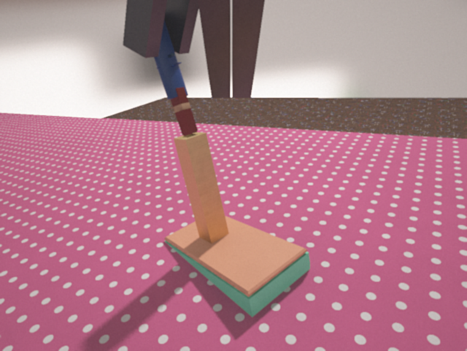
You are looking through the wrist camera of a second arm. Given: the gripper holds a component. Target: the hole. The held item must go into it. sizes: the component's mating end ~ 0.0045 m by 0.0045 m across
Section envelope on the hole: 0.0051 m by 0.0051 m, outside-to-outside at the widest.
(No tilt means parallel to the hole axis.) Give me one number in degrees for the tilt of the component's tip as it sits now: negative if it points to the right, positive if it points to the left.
-4.6°
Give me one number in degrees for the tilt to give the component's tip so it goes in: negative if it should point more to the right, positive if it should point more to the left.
+4.6°
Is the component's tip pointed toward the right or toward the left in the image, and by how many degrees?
Toward the right, 4.6°
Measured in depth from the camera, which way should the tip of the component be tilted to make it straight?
Away from the camera
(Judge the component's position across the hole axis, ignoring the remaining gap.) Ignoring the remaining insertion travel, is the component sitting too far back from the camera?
No.
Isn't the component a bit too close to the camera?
Yes
